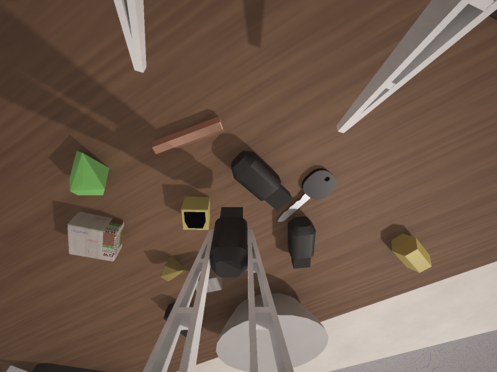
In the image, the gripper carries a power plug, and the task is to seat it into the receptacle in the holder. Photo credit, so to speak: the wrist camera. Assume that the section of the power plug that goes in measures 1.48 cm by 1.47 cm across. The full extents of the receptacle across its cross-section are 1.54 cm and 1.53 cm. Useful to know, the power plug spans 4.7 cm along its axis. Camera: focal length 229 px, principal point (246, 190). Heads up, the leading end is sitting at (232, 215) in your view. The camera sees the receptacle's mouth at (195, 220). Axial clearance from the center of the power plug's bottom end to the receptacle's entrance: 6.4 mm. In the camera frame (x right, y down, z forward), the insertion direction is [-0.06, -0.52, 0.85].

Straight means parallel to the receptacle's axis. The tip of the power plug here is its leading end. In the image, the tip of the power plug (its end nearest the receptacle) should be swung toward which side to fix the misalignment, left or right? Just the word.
left
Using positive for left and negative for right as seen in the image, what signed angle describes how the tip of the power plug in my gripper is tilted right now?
-3°
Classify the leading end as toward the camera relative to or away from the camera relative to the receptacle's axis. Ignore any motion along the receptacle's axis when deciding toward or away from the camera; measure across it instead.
toward
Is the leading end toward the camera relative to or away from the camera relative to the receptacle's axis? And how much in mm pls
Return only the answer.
toward, 12.1 mm
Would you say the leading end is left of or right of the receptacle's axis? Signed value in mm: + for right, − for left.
26.2
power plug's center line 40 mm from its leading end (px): (229, 258)
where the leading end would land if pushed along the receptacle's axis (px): (232, 210)
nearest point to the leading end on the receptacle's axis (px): (193, 225)
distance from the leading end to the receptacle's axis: 28.9 mm
